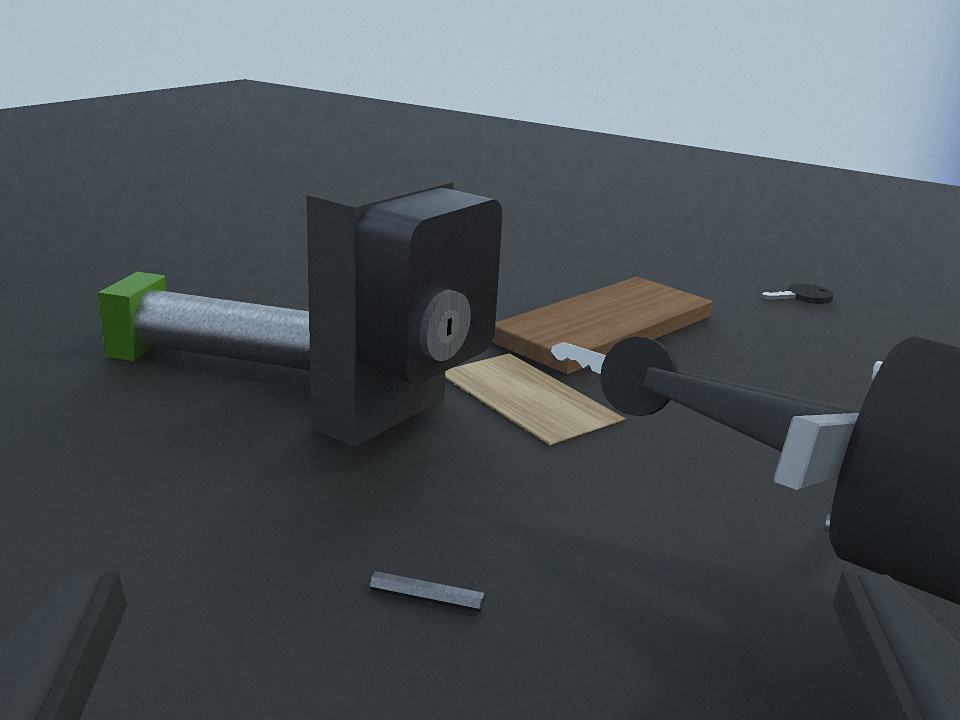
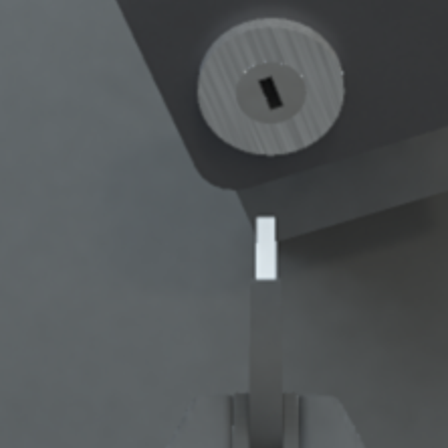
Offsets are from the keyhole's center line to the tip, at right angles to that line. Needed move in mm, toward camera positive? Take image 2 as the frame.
-3.8 mm

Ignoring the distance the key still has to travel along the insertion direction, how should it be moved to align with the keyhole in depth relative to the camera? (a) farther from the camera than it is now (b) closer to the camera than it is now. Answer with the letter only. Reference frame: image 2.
a

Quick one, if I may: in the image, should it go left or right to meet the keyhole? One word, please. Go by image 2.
right

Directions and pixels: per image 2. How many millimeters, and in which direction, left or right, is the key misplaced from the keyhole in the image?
1.4 mm, left

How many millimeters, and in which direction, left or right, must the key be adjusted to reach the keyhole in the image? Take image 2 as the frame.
1.4 mm, right

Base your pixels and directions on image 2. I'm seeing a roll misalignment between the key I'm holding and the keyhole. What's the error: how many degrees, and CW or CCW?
20° CW
